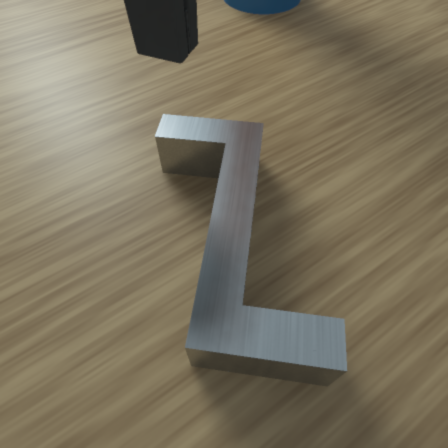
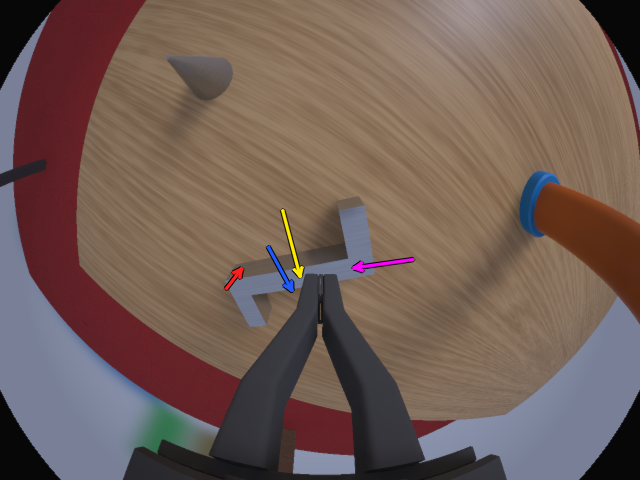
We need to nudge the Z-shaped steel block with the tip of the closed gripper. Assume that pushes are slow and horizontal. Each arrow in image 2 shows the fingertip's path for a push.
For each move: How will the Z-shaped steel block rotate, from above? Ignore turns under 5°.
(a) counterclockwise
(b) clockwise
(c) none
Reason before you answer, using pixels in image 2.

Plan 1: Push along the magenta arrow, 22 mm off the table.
Center of mass: (297, 269)
Path: (412, 259) to (354, 267)
Looking along the push, its line passes 2 mm left of the center of mass.
That leaves almost no lever to turn it.
Answer: c
